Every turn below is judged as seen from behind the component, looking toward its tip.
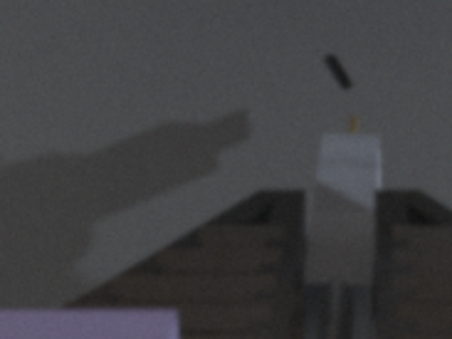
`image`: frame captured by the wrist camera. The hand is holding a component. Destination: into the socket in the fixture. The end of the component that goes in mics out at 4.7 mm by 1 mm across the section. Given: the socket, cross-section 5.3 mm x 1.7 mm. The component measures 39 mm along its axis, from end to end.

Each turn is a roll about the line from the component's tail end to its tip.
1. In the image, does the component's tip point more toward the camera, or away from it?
away
